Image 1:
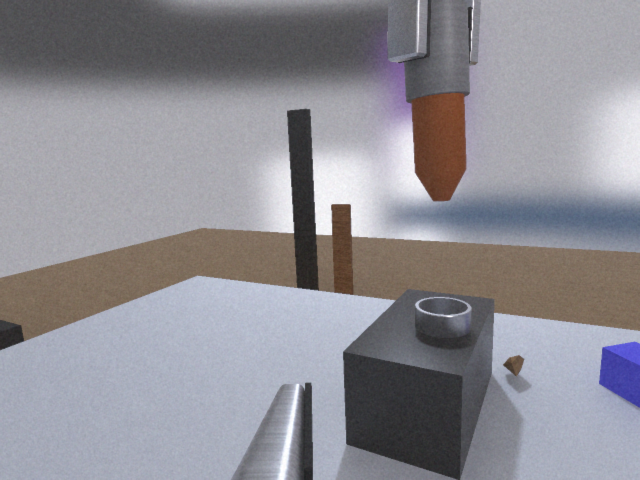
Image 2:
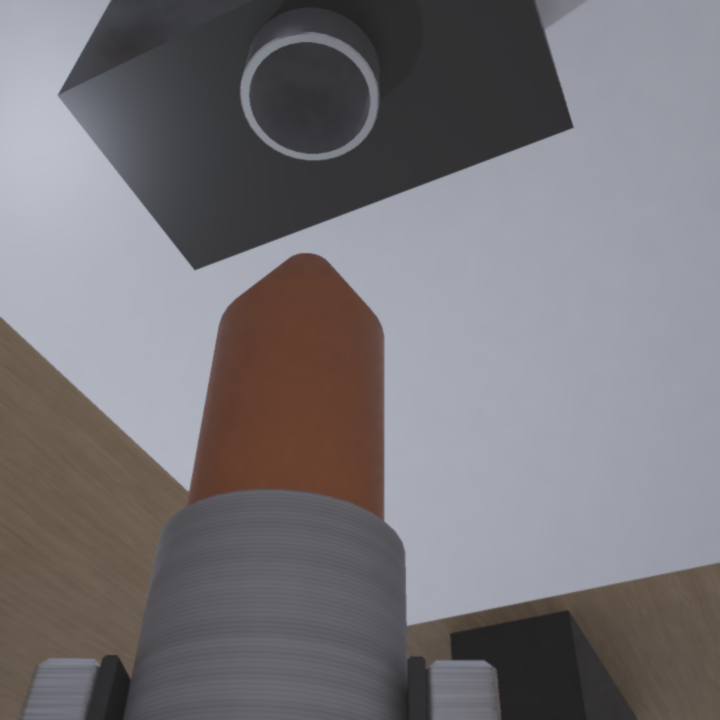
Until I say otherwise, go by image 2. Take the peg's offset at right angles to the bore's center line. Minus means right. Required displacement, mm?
3.8 mm
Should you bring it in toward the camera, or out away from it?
Out away from it
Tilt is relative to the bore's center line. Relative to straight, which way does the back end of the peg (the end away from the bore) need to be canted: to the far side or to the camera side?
Camera side
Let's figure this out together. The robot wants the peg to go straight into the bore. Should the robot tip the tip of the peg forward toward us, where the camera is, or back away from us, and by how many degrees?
Back away from us, 3.4 degrees.
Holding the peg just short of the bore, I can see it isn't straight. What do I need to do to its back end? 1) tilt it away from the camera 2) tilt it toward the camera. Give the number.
2
